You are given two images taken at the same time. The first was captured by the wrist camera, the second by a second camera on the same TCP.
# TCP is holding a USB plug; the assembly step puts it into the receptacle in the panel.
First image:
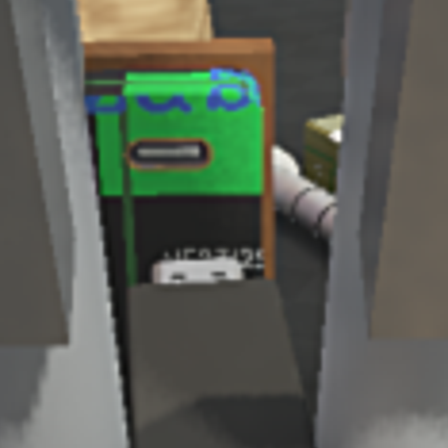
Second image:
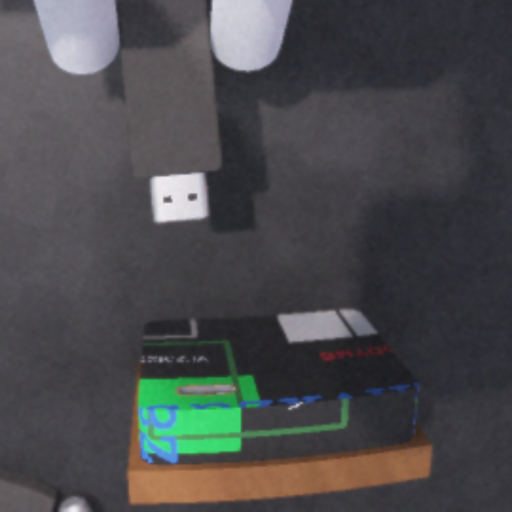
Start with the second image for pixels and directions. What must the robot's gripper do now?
Tilt the USB plug's back end 4° right and 5° toward the camera, pivoting on its tip. Move the USB plug 3.1 mm right and 1.7 mm toward the camera. Then push it straight in.
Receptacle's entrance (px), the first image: (169, 154)
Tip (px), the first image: (196, 270)
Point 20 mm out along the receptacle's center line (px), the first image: (164, 223)
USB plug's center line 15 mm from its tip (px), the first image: (208, 357)
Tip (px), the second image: (182, 219)
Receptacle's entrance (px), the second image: (206, 390)
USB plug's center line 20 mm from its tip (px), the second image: (169, 85)
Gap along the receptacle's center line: 27.4 mm
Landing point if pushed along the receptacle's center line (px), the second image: (185, 385)
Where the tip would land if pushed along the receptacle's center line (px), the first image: (198, 169)
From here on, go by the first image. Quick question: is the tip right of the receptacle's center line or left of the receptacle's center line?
Right
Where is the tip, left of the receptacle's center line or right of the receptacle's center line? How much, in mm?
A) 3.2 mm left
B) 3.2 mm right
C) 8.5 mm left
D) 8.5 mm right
B
